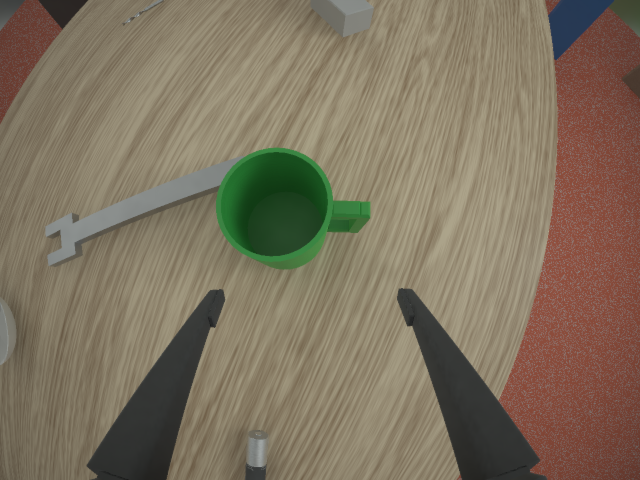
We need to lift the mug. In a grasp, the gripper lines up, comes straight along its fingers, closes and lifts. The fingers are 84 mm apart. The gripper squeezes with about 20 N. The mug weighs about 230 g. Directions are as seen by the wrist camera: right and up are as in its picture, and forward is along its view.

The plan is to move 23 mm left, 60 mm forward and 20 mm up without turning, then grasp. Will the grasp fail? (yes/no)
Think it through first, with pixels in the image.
Open fingertips: (218, 248) and (341, 248)
Their height above the table: 85 mm
Way in: clear.
The fingers overlap it by 13 mm from their tips.
They meet a corner or a slope.
That's too steep for friction to hold.
Answer: yes
